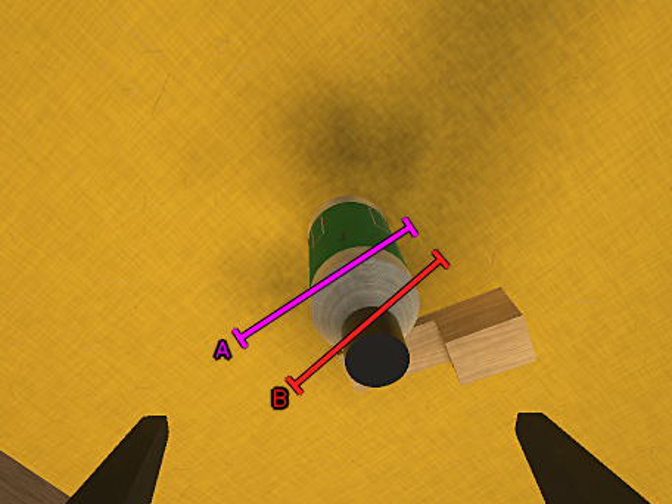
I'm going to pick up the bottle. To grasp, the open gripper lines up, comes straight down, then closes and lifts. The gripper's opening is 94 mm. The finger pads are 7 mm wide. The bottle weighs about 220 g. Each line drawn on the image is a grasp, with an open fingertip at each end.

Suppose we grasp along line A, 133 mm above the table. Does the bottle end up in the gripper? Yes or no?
No
